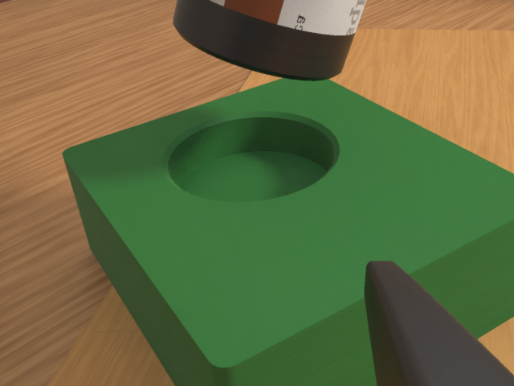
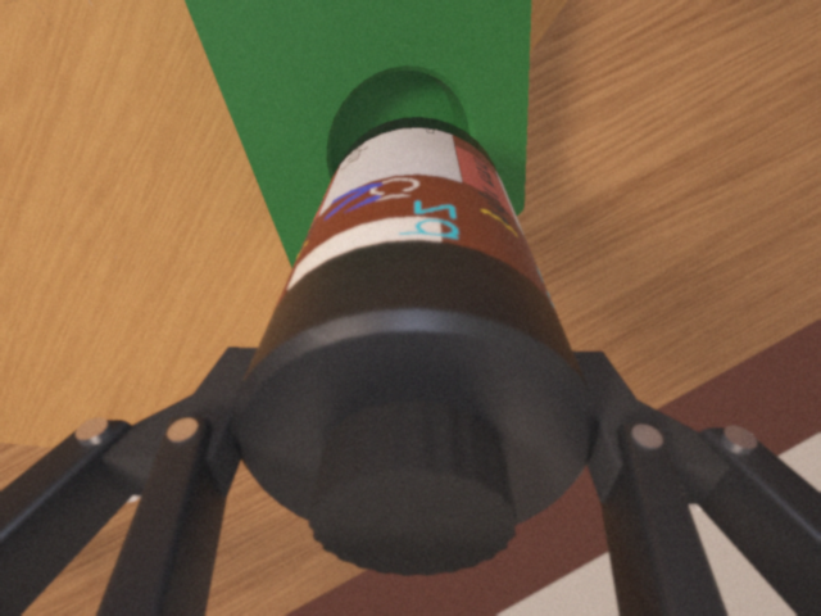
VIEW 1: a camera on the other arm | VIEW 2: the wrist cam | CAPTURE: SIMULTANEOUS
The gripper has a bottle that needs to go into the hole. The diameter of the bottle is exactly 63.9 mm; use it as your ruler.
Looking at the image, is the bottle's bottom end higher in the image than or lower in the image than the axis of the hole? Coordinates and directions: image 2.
lower
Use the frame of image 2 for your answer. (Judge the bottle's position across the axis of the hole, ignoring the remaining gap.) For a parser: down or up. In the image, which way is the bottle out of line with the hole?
down
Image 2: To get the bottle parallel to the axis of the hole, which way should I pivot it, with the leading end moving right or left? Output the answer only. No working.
left
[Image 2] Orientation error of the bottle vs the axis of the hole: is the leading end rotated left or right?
right
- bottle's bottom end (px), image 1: x=257, y=48
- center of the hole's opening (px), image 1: x=250, y=151
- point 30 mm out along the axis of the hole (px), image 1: x=243, y=79
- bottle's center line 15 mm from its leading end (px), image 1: x=268, y=7
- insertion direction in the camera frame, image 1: [0.08, 0.83, 0.56]
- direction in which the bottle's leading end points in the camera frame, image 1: [-0.27, 0.85, 0.45]
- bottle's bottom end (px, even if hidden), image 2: x=416, y=204
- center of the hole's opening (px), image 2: x=404, y=153
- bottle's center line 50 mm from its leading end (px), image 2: x=415, y=274
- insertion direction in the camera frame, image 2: [-0.34, -0.59, 0.73]
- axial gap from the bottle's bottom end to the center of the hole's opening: 38.1 mm
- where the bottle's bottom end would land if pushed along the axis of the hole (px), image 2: x=386, y=168
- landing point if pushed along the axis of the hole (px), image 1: x=265, y=139
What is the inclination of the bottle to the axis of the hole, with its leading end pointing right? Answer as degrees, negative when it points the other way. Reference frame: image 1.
-20
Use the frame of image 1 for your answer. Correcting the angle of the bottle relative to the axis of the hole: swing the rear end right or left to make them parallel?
left
